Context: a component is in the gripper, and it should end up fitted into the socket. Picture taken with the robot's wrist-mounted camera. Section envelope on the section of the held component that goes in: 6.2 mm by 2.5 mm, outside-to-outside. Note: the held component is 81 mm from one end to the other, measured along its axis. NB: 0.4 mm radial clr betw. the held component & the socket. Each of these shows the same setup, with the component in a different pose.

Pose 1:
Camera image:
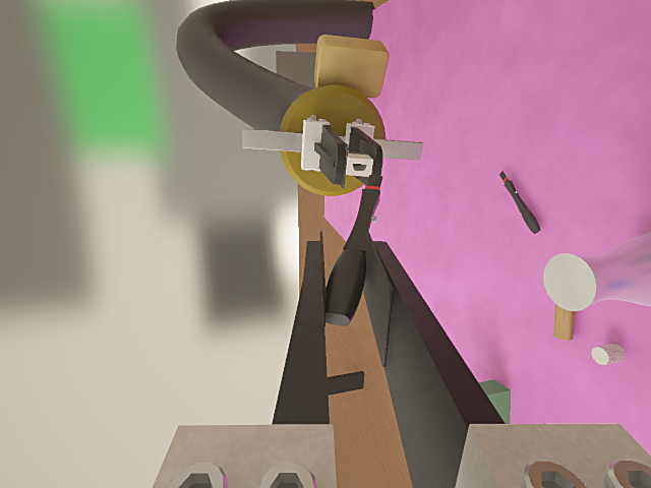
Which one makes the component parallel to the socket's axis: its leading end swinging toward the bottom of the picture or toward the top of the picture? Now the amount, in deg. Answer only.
Down, 18 degrees
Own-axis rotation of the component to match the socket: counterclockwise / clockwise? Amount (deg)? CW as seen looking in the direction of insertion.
Clockwise, 4 degrees
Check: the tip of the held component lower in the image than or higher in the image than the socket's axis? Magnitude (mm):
Lower, 2 mm
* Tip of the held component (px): (375, 177)

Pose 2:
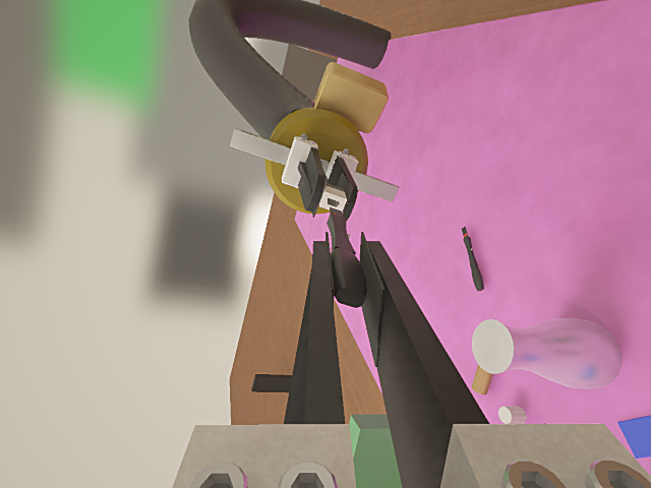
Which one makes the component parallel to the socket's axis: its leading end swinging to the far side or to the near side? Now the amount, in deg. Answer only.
0 degrees
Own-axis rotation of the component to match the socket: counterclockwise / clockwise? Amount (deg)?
0 degrees
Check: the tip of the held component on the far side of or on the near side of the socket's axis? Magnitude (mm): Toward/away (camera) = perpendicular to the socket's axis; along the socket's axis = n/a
0 mm
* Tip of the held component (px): (334, 211)

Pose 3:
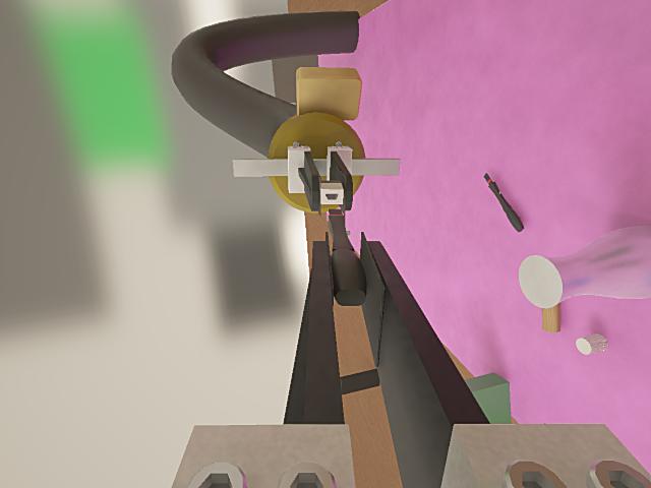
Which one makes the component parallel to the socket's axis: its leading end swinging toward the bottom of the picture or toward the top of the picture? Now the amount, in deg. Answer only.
0 degrees
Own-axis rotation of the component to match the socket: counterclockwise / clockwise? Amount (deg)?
0 degrees
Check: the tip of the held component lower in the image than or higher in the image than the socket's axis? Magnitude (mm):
0 mm
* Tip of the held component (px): (334, 211)

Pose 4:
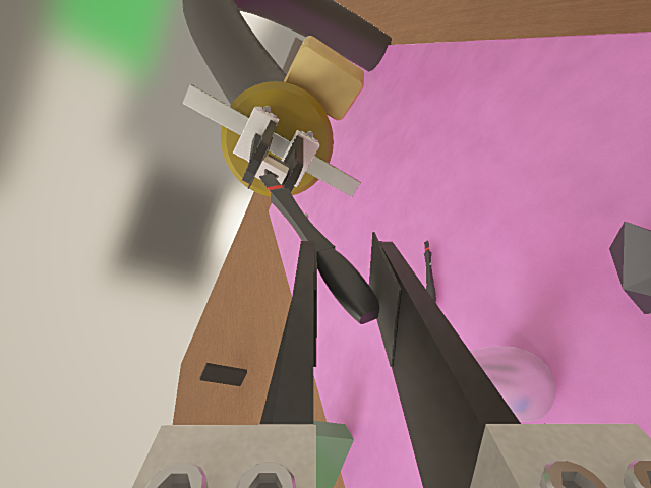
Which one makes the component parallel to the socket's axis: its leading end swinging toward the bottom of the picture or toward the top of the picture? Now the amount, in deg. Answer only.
Down, 19 degrees
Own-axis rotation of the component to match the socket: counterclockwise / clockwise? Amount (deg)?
Clockwise, 29 degrees
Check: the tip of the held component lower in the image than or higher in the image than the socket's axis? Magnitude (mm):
Higher, 1 mm
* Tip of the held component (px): (265, 177)

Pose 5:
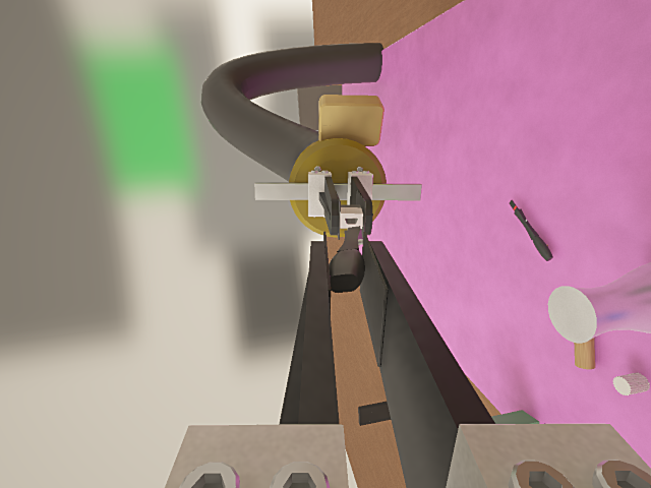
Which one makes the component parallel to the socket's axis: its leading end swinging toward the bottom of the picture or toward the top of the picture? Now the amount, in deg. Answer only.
Up, 5 degrees
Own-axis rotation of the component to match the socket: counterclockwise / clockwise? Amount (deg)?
Clockwise, 10 degrees
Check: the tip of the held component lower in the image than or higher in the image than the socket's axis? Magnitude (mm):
Higher, 1 mm
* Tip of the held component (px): (354, 229)

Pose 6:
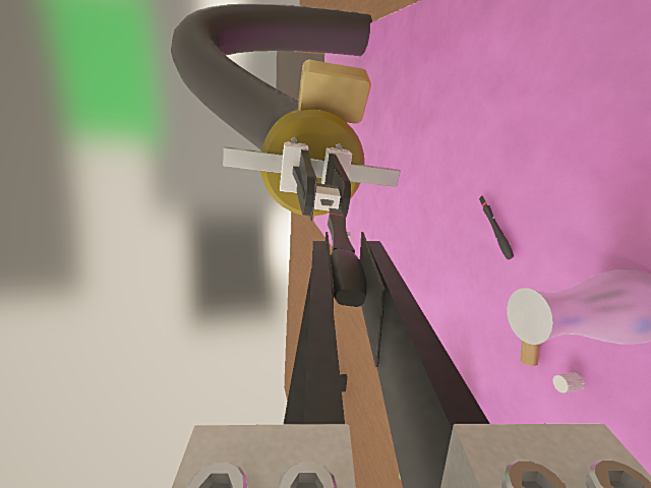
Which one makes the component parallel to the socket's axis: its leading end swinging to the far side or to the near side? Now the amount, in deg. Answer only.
0 degrees
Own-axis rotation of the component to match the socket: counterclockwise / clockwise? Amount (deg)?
Counterclockwise, 1 degree
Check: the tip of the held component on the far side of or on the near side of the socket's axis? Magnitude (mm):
Far side, 2 mm
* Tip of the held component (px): (334, 210)

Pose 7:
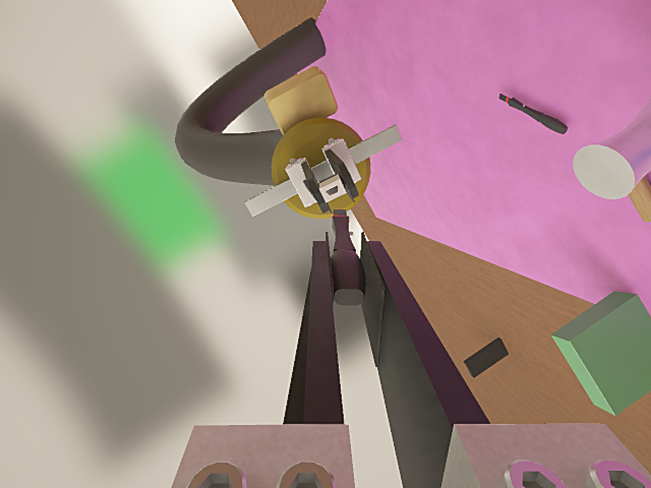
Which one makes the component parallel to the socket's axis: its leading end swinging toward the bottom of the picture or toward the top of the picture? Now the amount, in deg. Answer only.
Down, 2 degrees
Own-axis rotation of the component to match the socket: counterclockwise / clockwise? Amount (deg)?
Counterclockwise, 27 degrees
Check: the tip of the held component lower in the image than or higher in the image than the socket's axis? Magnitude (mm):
Lower, 6 mm
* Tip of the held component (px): (339, 212)

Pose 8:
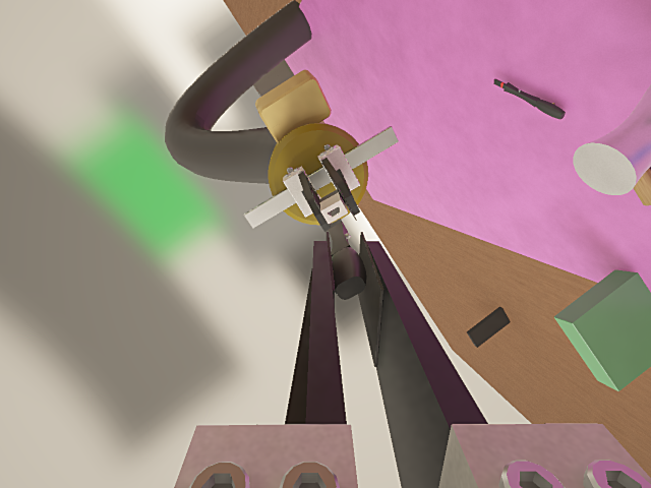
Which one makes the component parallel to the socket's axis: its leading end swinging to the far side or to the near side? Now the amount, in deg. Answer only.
Near side, 7 degrees
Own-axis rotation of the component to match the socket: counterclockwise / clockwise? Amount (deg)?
0 degrees
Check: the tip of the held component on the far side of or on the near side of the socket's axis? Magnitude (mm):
0 mm
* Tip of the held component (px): (336, 223)
